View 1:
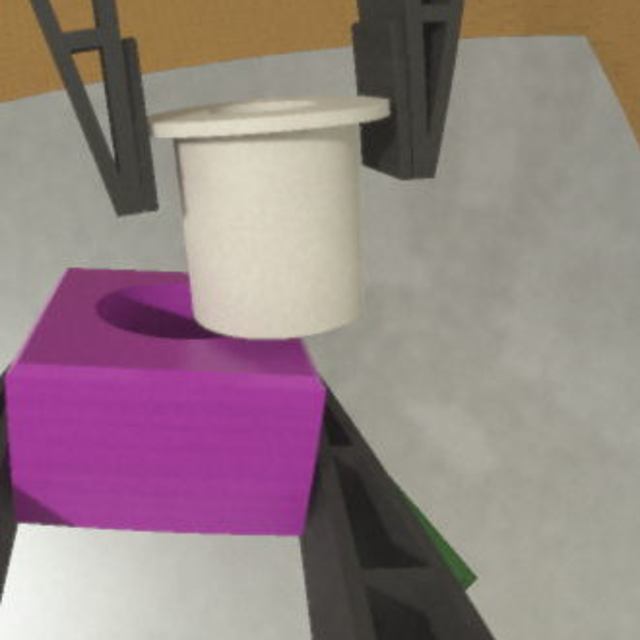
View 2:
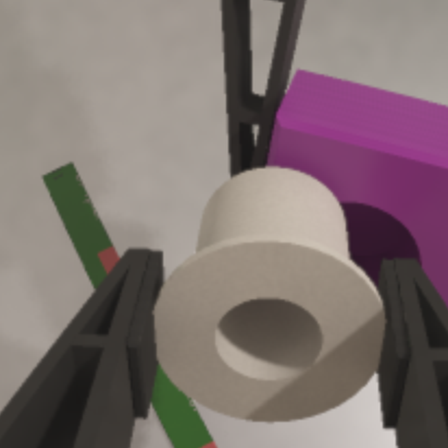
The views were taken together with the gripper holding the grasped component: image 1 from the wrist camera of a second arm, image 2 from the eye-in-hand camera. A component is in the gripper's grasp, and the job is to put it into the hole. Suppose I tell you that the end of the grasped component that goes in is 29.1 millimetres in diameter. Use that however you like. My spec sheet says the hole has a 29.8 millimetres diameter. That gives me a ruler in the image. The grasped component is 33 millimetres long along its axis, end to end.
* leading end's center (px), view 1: [279, 304]
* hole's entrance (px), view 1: [179, 308]
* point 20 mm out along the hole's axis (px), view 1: [184, 196]
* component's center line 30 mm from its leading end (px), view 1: [264, 126]
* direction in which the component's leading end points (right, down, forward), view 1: [0.13, 0.91, 0.39]
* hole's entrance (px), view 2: [349, 264]
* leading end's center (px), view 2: [273, 231]
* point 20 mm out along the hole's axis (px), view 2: [338, 325]
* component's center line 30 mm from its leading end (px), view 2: [269, 328]
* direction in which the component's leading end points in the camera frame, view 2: [0.05, -0.54, 0.84]
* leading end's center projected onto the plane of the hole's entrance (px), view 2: [276, 222]
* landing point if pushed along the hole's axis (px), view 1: [277, 323]
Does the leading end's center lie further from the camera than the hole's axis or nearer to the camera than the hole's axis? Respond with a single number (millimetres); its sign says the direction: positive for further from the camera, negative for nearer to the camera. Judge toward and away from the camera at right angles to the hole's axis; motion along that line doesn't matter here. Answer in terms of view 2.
-5
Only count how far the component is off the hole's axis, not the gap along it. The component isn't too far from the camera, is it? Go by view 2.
No, it isn't.
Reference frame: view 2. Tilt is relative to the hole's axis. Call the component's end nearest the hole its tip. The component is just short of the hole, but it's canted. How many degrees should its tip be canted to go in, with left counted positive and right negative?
-9°
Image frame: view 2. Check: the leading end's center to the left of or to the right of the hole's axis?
left
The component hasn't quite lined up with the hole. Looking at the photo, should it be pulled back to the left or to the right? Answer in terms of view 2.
It should be pulled back to the right.
